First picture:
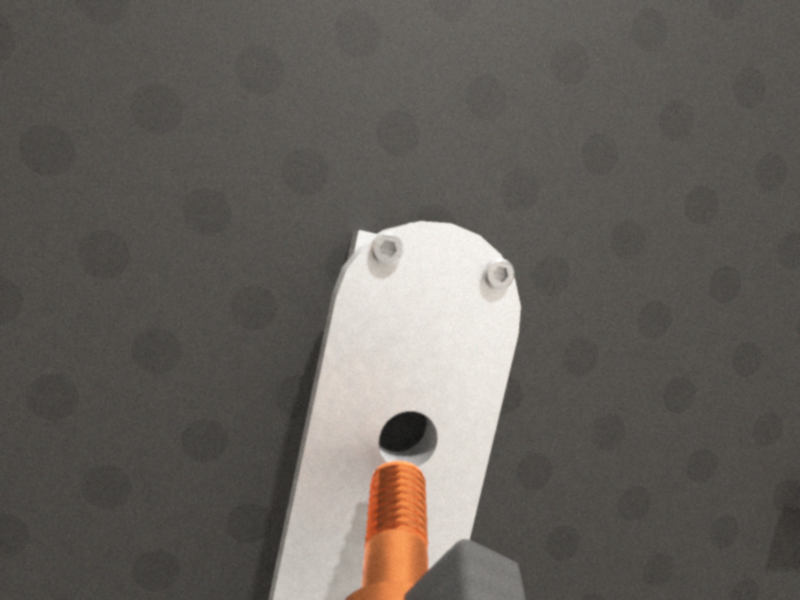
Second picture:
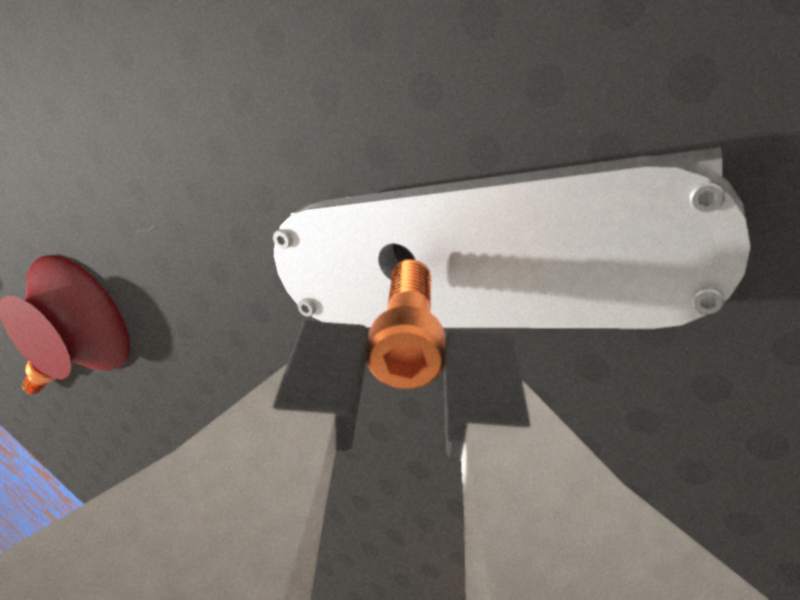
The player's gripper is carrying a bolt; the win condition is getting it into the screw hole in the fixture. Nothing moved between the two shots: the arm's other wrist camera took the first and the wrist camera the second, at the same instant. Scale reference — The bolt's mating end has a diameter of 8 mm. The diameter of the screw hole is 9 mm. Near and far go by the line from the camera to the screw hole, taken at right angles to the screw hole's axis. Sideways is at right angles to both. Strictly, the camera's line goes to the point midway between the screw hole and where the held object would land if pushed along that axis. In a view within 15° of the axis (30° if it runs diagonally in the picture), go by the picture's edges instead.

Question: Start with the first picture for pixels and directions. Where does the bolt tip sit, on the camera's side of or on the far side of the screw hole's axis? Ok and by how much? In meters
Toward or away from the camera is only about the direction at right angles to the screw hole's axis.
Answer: 0.0029 m to the far side
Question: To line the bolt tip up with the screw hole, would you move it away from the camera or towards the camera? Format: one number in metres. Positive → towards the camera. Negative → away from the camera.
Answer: 0.0029
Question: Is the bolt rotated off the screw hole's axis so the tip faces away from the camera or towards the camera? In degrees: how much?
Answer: 12.9° towards
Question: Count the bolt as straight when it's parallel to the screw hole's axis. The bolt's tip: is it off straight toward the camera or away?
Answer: Toward, by 12.9°.
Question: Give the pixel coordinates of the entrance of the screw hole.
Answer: (408, 440)
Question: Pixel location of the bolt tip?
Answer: (398, 480)
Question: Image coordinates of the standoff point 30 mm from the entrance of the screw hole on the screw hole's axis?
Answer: (476, 551)
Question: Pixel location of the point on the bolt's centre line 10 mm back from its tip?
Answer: (396, 538)
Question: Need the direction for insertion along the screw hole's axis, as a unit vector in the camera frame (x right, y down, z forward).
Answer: [-0.21, -0.13, 0.97]
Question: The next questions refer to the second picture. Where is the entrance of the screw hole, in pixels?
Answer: (397, 263)
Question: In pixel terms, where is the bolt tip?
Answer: (411, 276)
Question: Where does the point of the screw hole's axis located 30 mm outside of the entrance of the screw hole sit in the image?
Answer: (315, 338)
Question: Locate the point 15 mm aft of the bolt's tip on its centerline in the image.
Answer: (408, 319)
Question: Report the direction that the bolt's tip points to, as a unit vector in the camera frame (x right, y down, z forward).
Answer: [0.04, -0.54, 0.84]
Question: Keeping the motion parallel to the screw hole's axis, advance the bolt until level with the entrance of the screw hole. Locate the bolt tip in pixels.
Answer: (419, 268)
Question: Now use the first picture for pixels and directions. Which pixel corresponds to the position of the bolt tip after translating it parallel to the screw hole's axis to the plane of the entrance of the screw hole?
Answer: (393, 469)
